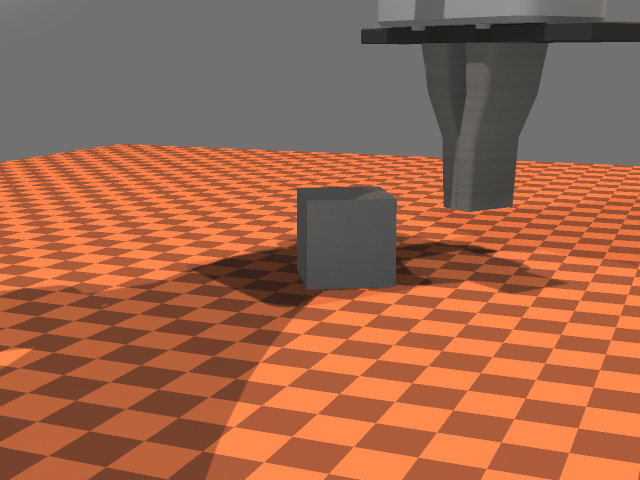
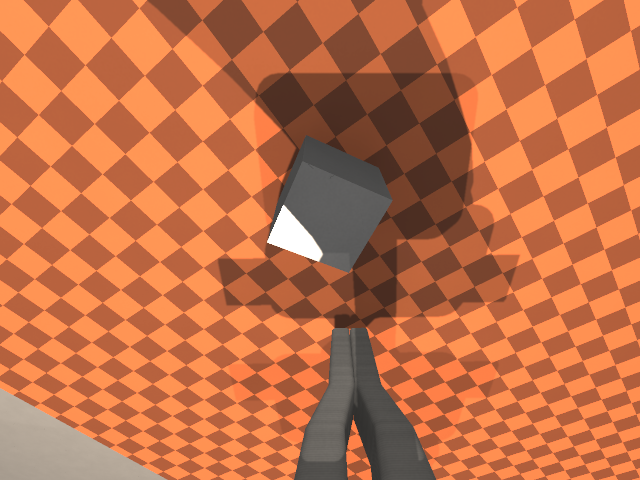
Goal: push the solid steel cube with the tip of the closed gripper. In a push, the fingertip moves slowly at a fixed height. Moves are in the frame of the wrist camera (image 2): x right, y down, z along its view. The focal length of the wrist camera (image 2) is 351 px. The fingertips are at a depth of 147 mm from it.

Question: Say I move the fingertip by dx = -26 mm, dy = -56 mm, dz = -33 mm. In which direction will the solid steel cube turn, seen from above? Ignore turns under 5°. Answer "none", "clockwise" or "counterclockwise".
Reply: clockwise

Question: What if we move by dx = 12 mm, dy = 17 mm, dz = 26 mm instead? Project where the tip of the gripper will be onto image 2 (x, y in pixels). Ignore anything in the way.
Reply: (368, 366)

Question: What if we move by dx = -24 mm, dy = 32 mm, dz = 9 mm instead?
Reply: (294, 412)

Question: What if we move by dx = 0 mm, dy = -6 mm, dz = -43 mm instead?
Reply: (362, 370)
